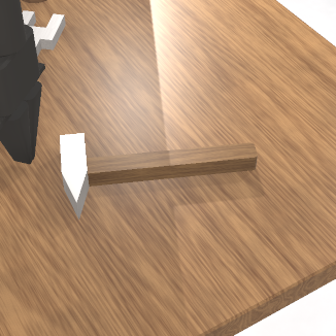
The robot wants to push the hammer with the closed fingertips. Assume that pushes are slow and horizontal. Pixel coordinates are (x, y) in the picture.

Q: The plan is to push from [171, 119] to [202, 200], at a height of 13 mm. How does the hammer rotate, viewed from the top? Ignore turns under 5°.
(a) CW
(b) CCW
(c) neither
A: a
